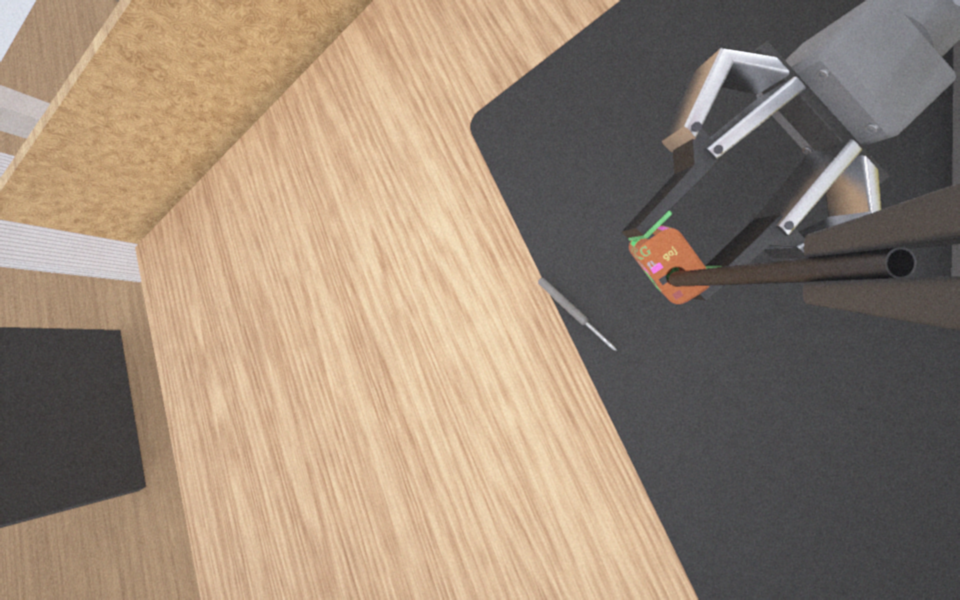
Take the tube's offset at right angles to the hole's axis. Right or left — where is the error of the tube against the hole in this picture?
Left
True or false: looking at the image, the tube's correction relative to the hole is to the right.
True
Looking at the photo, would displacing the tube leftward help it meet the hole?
No
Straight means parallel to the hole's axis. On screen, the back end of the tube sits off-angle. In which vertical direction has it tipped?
Up
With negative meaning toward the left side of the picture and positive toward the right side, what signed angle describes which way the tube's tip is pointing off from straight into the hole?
-12°
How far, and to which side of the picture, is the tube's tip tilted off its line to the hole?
12° to the left
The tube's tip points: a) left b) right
a
